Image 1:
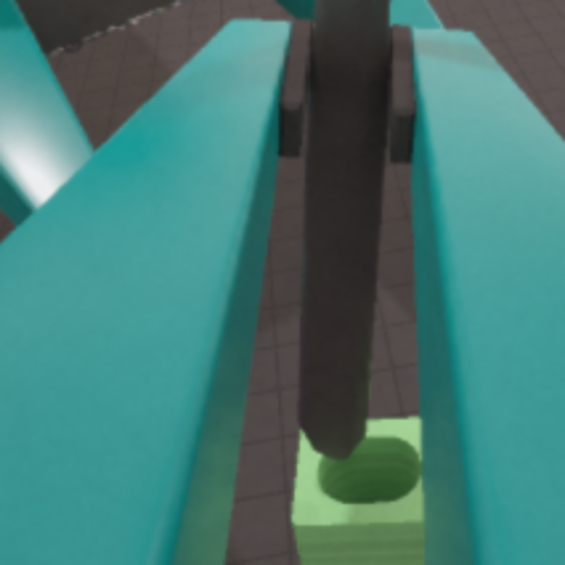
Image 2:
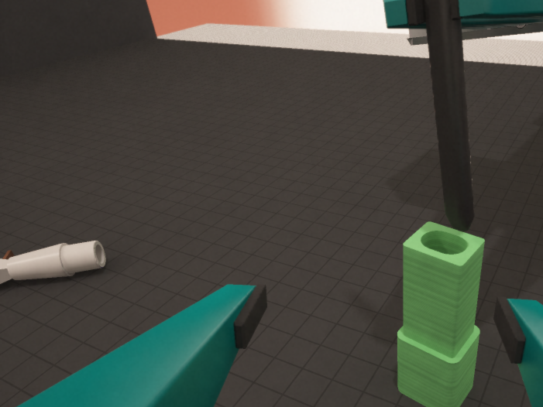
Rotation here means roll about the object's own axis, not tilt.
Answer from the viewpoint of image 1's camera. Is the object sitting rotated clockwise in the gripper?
Yes
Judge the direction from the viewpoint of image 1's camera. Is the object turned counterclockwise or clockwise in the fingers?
Clockwise
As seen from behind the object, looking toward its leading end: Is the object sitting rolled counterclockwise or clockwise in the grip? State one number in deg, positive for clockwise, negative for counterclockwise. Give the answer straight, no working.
+22
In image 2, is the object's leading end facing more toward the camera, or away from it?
Away
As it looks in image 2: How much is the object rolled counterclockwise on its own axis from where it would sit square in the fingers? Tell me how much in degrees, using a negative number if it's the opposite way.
-22
